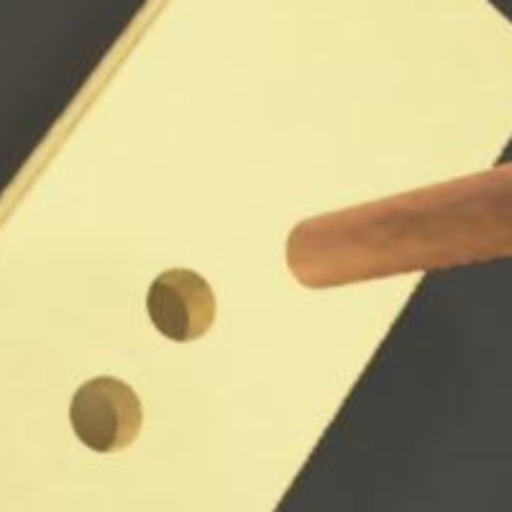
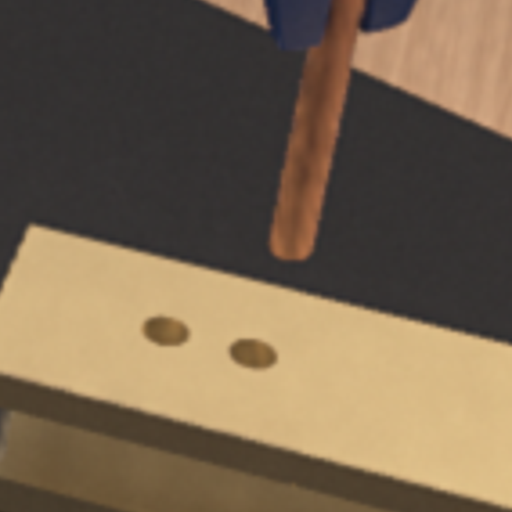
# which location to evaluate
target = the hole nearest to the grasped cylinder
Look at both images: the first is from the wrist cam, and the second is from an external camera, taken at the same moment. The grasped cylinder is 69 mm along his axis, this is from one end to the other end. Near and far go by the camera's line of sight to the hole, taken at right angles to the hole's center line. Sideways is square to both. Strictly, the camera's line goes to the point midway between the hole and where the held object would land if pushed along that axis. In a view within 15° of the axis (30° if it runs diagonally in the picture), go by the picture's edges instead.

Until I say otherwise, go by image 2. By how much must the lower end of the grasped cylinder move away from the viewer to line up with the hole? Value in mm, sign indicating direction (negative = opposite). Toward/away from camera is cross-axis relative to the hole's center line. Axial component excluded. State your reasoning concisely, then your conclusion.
Image 2: tip at (290, 245), hole at (253, 353)
Image 1: tip at (316, 253), hole at (181, 304)
Let g be the gap along the axis, d the offset away from image 2's camera, and s the offset to the right in image 2
s ≈ 1.8 mm
In image 2 it looks 18.2 mm out along the axis: 0.79 g + 0.61 d = 18.2
In image 1 it looks 1.0 mm across the axis (down is positive): -0.86 d - 0.51 s = 1.0
Solving: g = 24.8 mm, d = -2.2 mm
Final answer: +2.2
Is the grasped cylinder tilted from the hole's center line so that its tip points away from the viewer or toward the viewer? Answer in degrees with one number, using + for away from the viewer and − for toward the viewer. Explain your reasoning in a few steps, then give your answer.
Tip at (290, 245)
30 mm back along its center line: (320, 103)
If it were straight, that would be at (328, 90)
The difference has a component of 13.2 px toward the viewer
At about 3.56 px/mm, that's 13.2 / 3.56 = 3.7 mm
Its tail end leans asin(3.7 / 30) = 7° that way, so its tip points away from the viewer
Final answer: +7
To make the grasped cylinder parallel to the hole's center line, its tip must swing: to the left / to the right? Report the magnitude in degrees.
Left, 1°
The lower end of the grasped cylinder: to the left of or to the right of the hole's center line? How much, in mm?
Right, 1.8 mm
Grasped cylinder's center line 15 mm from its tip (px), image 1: (418, 230)
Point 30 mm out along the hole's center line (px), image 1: (316, 240)
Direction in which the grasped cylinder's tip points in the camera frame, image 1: [-0.43, -0.01, 0.90]
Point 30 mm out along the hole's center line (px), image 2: (288, 208)
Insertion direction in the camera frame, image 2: [-0.04, 0.75, 0.66]
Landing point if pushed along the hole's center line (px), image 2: (261, 364)
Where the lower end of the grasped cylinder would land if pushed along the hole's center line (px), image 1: (206, 303)
